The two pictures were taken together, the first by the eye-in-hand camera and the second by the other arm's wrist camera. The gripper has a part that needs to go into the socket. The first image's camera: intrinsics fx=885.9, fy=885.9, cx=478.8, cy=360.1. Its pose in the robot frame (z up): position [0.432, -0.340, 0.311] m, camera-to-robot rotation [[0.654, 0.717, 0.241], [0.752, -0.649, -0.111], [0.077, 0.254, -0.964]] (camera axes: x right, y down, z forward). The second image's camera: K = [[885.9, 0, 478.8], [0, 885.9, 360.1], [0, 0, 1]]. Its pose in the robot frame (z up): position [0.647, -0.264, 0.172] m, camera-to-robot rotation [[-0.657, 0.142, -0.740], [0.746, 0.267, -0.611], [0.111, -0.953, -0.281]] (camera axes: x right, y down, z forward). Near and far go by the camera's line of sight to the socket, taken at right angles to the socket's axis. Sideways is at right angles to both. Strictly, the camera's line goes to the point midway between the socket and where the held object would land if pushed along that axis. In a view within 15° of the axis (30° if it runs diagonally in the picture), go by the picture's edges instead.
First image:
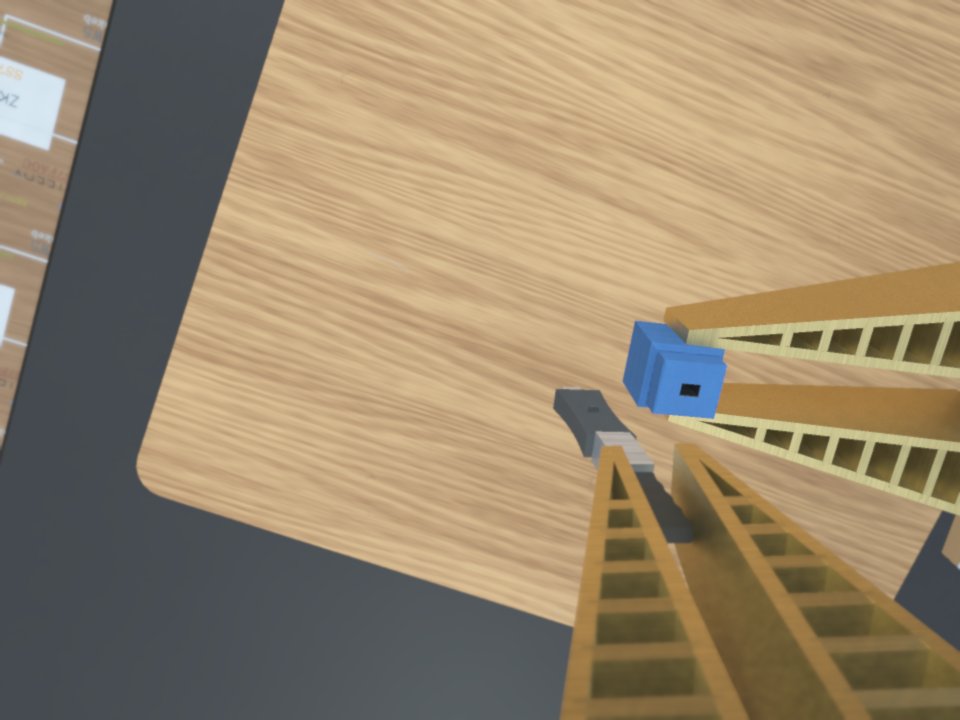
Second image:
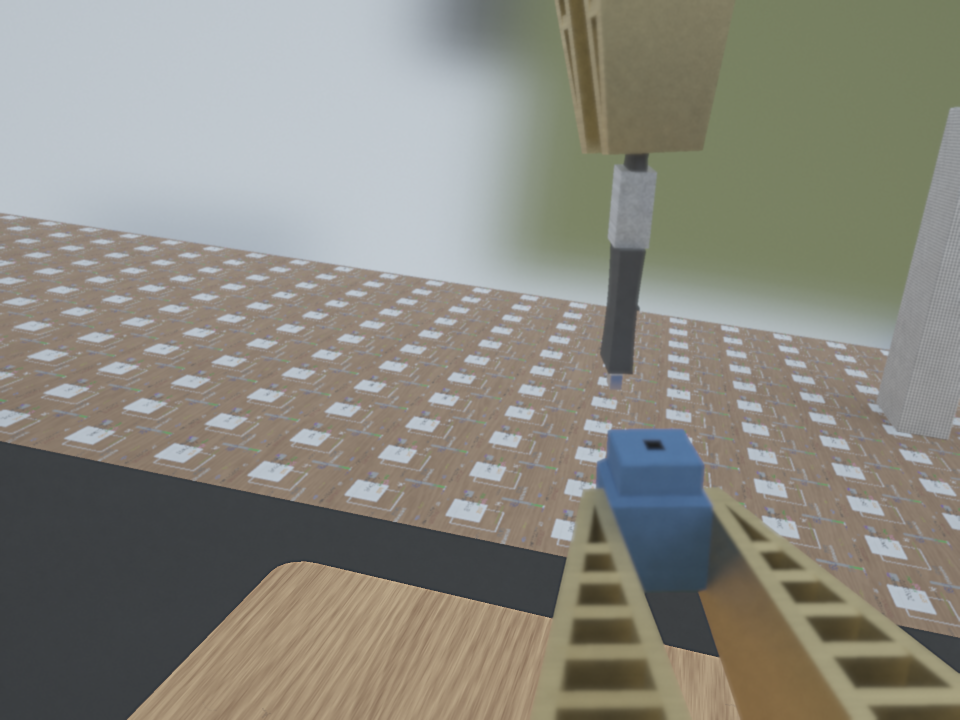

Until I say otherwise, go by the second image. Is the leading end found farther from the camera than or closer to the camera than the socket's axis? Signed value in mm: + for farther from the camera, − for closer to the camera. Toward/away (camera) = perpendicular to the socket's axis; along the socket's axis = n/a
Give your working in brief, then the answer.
The second image: leading end at [613, 386], socket at [653, 444]
The first image: leading end at [570, 391], socket at [690, 390]
Let g be the gap along the axis, d the offset away from the second image's camera, and s the offset to the right in the second image
s ≈ -7.8 mm
In the second image it looks 11.1 mm out along the axis: 0.92 g + 0.39 d + 0.01 s = 11.1
In the first image it looks -15.5 mm out along the axis: 0.5 g - 0.73 d - 0.48 s = -15.5
Solving: g = 0.8 mm, d = 26.9 mm
Answer: 26.9

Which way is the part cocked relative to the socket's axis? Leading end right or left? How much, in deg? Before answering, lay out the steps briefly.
Leading end at [613, 386]
30 mm back along its center line: [628, 240]
If it were straight, that would be at [619, 237]
The difference has a component of 8.6 px right
At about 5.36 px/mm, that's 8.6 / 5.36 = 1.6 mm
Its tail end leans asin(1.6 / 30) = 3° that way, so its leading end points left
Answer: Left, 3°

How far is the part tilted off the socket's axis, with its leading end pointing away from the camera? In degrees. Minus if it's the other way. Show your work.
If it were straight, the part would be seen about 71° from end-on
It's seen about 67° from end-on
Its tail end leans 71 - 67 = 4° closer to the camera, so its leading end points farther from the camera
Answer: 4

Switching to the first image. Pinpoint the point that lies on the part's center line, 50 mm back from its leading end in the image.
[646, 497]

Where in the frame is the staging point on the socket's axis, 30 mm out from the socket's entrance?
[736, 450]

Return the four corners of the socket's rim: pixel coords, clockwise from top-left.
[682, 383], [700, 385], [697, 396], [679, 395]

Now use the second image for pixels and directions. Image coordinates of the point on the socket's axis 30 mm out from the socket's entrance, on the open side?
[664, 272]

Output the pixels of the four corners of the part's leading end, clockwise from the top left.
[606, 382], [617, 382], [621, 390], [609, 389]

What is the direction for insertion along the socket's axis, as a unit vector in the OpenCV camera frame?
[0.01, 0.95, 0.31]

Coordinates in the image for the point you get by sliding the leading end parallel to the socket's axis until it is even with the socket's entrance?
[613, 389]

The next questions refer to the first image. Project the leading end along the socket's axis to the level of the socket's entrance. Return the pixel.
[570, 390]
